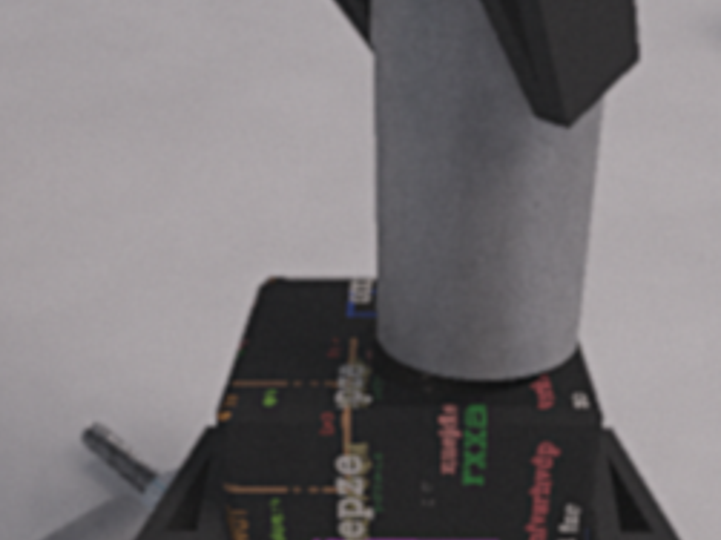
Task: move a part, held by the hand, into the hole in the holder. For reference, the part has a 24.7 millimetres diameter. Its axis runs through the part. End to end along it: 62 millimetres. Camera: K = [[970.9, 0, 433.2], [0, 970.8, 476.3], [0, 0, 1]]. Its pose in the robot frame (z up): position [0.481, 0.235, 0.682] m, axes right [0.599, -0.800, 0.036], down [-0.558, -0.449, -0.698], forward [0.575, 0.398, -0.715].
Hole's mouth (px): [457, 345]
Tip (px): [477, 332]
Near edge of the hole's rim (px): [454, 389]
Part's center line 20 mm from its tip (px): [485, 168]
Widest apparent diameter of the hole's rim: 181 px
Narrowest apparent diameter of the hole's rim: 80 px
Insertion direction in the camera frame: [-0.02, 0.83, 0.56]
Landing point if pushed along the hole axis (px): [475, 385]
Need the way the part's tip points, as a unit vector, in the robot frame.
[-0.16, -0.14, -0.98]
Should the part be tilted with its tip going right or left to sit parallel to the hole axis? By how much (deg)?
0°
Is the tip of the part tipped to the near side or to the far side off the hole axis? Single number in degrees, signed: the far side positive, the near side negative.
0
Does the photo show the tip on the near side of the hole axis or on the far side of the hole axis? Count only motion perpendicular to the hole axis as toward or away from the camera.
Near side
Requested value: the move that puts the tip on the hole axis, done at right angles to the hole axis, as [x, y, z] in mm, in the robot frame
[7.8, 8.3, -2.4]
